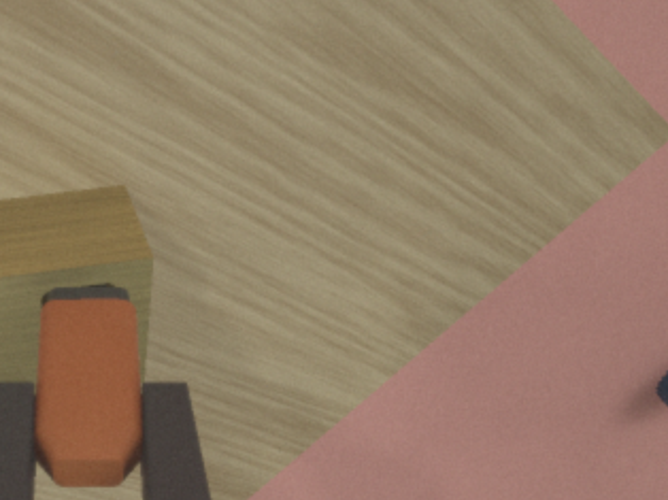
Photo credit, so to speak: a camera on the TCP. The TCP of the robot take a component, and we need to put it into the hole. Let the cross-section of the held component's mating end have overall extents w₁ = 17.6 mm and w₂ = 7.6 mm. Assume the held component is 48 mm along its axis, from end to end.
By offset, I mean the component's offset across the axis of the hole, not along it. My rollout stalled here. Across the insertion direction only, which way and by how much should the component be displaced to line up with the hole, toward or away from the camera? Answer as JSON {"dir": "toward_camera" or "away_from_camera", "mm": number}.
{"dir": "away_from_camera", "mm": 7.3}
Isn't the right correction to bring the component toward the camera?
No
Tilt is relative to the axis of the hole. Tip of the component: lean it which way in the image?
Left
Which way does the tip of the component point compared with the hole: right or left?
Right
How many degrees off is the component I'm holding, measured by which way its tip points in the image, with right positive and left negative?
11°
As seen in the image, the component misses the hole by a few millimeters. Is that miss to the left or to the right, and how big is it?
To the right, 2.0 mm
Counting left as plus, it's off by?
-2.0 mm
